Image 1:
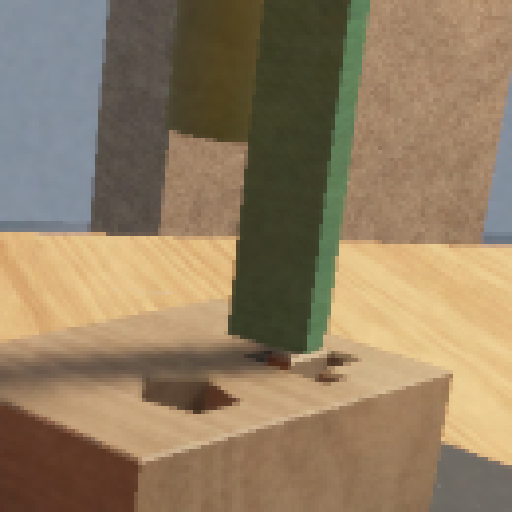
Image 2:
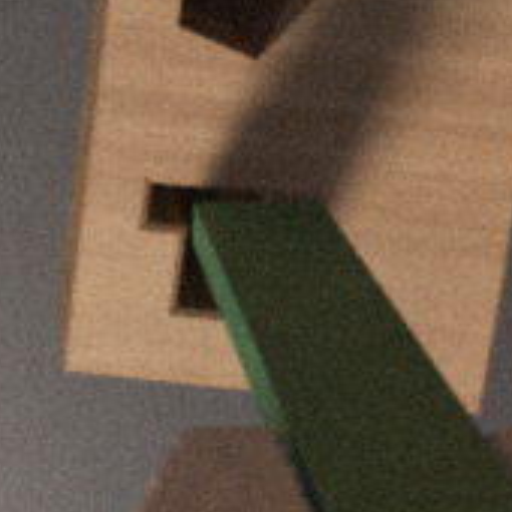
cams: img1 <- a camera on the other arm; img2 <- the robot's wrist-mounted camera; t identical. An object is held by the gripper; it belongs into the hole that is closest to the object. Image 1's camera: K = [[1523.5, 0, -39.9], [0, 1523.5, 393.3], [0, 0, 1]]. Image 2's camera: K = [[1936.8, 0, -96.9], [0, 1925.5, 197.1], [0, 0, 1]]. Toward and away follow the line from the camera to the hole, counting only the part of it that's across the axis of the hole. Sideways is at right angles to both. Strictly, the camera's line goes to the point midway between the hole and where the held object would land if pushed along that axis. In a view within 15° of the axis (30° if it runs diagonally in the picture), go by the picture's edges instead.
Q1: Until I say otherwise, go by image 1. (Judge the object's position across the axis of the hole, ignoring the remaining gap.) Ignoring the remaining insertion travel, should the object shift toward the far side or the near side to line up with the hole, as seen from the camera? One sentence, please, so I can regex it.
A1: It should shift toward the near side.
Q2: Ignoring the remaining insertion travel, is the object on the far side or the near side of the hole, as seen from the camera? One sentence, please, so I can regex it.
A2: It is on the far side.
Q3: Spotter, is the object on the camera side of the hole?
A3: No
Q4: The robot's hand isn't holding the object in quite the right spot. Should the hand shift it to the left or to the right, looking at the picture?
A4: It should shift it to the right.
